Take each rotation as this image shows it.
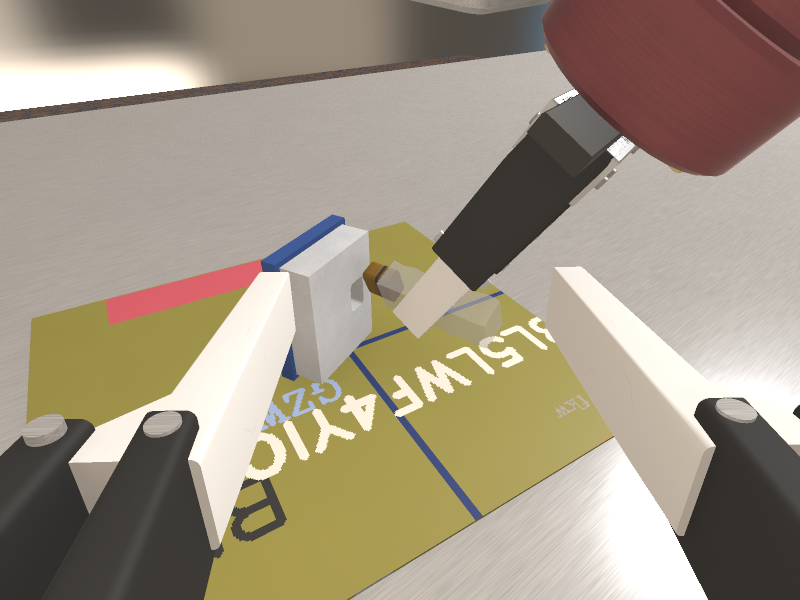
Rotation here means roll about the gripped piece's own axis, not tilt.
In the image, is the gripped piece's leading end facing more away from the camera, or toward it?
away
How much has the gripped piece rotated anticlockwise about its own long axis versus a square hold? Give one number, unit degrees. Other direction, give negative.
23
